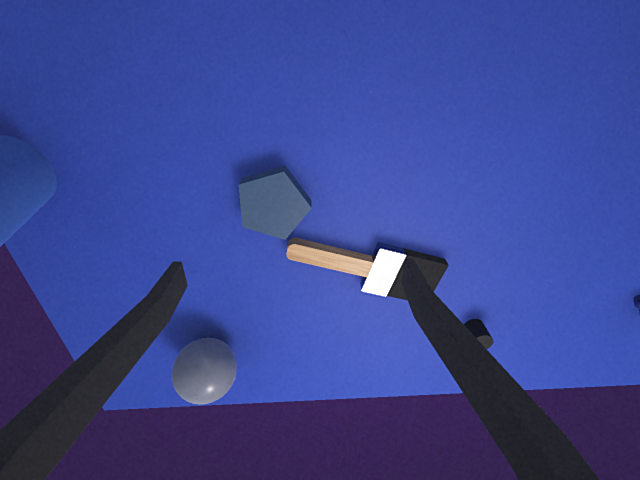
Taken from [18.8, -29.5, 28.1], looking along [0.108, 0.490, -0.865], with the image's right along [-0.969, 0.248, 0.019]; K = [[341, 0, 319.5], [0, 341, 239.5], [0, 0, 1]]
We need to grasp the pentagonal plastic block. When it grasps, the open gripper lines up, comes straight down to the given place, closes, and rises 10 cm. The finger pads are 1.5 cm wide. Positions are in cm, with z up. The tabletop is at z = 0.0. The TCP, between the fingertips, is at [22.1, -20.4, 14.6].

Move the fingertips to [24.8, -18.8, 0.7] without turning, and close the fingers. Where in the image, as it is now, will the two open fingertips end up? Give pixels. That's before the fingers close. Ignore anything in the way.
[216, 201] and [337, 200]

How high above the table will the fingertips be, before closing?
0.7 cm

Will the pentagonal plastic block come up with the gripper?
Yes

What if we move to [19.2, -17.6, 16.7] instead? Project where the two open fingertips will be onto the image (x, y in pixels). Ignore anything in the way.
[256, 335] and [484, 332]

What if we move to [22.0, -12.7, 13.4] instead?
[247, 359] and [415, 356]
